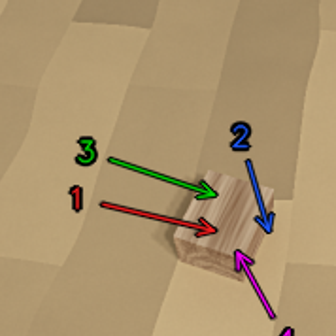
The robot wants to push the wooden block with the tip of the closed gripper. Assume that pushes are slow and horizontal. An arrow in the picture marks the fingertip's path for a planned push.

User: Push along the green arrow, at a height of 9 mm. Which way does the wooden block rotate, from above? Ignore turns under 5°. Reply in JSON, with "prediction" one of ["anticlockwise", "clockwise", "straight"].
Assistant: {"prediction": "clockwise"}
